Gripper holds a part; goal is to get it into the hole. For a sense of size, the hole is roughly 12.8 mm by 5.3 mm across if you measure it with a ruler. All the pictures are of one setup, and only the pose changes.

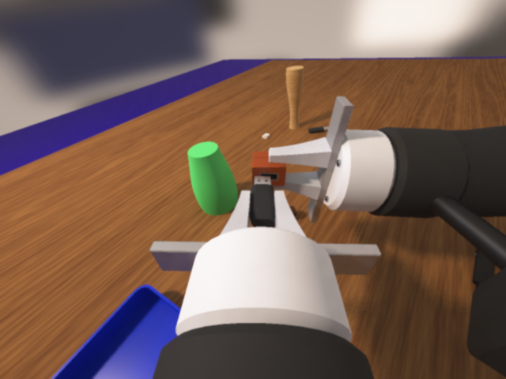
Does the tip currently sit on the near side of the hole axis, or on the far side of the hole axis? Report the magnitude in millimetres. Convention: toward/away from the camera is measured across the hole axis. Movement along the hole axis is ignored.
1.6 mm to the near side

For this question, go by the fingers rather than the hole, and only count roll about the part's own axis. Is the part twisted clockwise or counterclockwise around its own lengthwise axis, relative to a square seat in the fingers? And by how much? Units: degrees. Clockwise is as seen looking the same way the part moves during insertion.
2° clockwise

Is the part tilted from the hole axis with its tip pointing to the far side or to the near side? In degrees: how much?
0°

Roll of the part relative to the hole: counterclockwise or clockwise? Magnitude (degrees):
2° clockwise
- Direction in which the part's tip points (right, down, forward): [0.04, -0.65, 0.76]

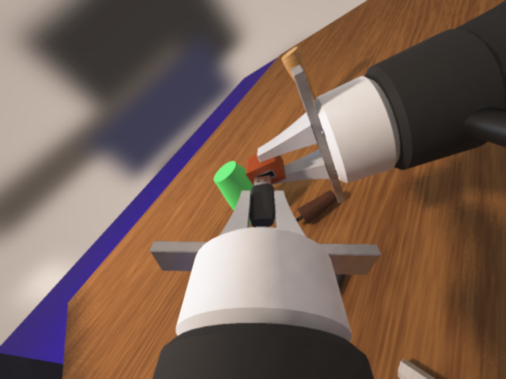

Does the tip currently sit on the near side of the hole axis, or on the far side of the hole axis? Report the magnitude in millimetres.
0.8 mm to the far side

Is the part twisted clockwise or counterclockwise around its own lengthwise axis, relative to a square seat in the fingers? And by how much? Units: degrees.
12° counterclockwise

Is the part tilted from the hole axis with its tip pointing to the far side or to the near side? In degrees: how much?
0°

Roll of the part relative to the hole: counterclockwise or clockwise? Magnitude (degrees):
17° clockwise
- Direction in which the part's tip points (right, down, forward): [0.04, -0.64, 0.77]

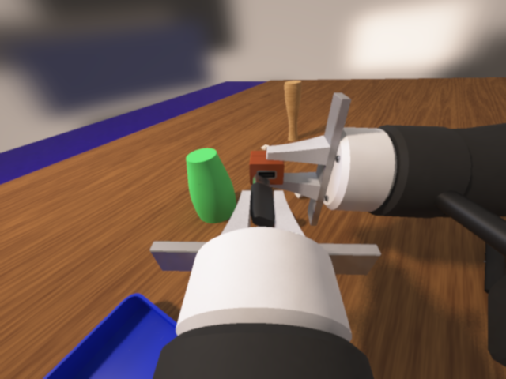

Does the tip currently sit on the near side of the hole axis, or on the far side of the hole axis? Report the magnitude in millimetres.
2.9 mm to the far side

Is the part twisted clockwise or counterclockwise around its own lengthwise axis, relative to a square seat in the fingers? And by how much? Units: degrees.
28° clockwise

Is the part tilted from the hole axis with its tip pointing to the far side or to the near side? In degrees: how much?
3° to the near side

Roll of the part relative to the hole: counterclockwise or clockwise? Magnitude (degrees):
28° clockwise
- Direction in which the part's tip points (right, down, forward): [0.01, -0.62, 0.78]

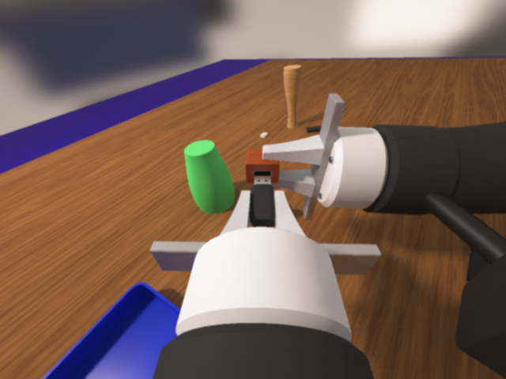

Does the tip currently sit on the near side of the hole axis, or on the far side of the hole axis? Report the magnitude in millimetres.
0.0 mm

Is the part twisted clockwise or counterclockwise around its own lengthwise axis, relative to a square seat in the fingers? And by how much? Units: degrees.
0°

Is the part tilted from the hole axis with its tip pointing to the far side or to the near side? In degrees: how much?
0°

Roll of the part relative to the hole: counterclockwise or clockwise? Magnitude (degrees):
0°
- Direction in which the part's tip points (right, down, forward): [0.04, -0.65, 0.76]
